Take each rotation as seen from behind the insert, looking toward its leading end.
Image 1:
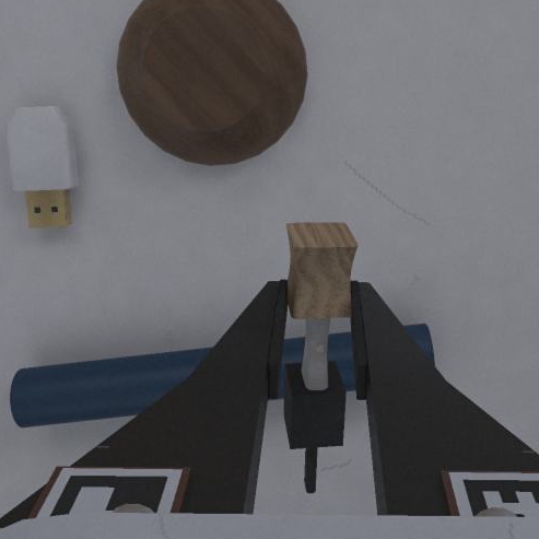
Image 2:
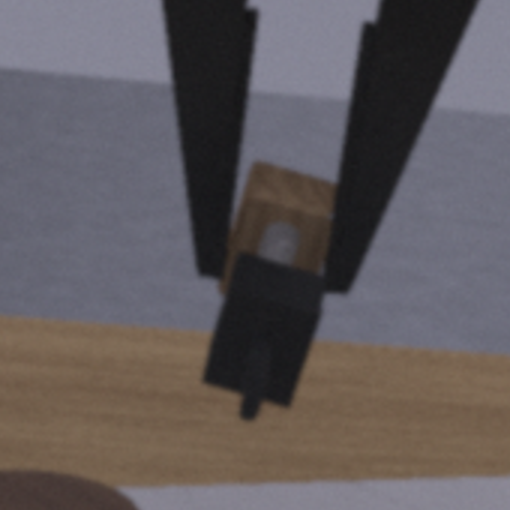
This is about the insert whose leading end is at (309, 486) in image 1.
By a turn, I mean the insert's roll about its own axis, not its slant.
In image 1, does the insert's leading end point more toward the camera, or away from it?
away
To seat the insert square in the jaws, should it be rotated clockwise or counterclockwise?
clockwise
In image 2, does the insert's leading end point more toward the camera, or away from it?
toward
